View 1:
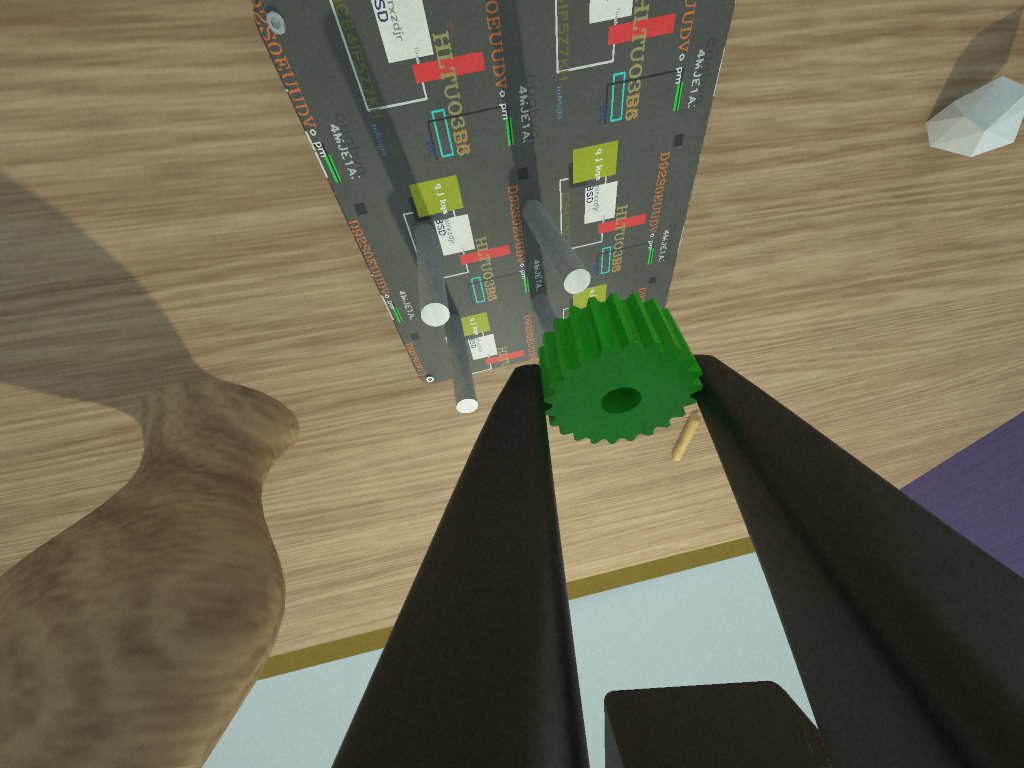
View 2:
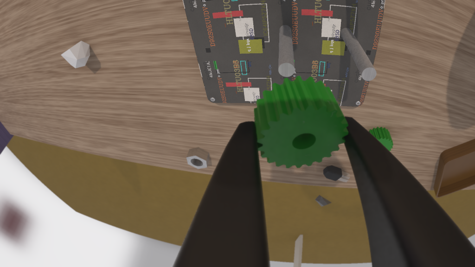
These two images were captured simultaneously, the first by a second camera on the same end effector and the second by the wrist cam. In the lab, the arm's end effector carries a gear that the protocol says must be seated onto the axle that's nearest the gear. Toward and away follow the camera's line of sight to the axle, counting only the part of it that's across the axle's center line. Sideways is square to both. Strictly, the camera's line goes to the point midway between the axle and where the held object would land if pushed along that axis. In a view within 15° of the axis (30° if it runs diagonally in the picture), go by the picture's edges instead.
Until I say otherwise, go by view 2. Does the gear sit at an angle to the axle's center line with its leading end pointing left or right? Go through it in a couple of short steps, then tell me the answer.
Leading end at (295, 110)
10 mm back along its center line: (300, 129)
If it were straight, that would be at (295, 129)
The difference has a component of 5.1 px right
At about 2.77 px/mm, that's 5.1 / 2.77 = 1.8 mm
Its rear end leans asin(1.8 / 10) = 10° that way, so its leading end points left
Answer: Left
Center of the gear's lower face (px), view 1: (605, 350)
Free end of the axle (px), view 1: (577, 281)
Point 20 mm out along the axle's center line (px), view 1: (603, 322)
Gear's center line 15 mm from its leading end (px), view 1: (620, 398)
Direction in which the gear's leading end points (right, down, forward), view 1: [-0.02, -0.73, 0.68]
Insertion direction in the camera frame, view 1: [-0.21, -0.71, 0.67]
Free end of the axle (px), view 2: (286, 70)
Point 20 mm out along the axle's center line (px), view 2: (286, 94)
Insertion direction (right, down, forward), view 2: [0.16, -0.73, 0.66]
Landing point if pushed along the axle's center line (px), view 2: (293, 70)
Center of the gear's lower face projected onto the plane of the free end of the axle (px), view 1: (566, 284)
